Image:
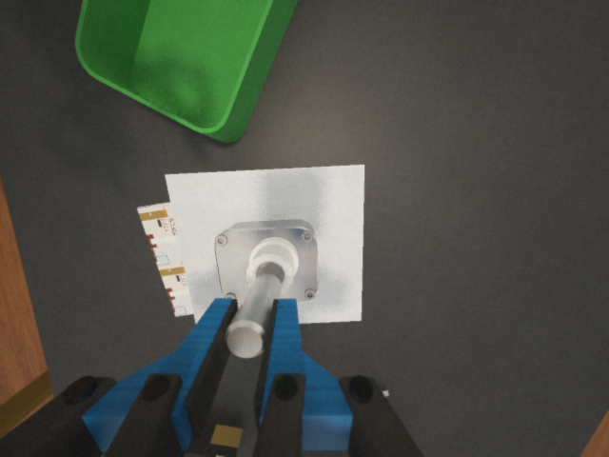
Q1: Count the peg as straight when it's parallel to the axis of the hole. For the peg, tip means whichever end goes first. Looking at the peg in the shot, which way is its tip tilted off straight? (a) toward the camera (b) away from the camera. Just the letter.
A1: b

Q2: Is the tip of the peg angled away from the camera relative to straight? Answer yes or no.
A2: yes

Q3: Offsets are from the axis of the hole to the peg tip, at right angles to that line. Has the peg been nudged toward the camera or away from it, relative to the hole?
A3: Away from it

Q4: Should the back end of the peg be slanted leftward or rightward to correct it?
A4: It should be slanted rightward.

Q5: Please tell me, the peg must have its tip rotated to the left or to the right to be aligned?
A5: To the left.

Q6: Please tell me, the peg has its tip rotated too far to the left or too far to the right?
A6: Too far to the right.
